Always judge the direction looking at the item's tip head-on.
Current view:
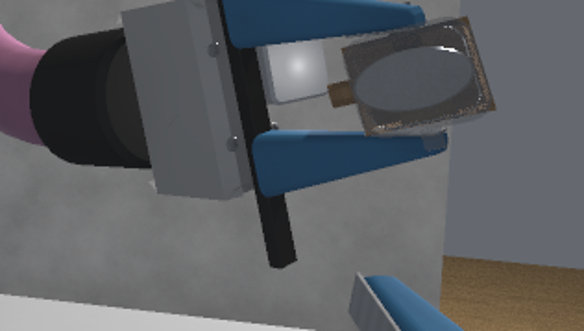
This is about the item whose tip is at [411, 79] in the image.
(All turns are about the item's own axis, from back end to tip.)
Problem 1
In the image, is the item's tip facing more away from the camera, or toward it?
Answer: toward
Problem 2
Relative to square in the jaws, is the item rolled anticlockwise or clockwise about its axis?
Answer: anticlockwise
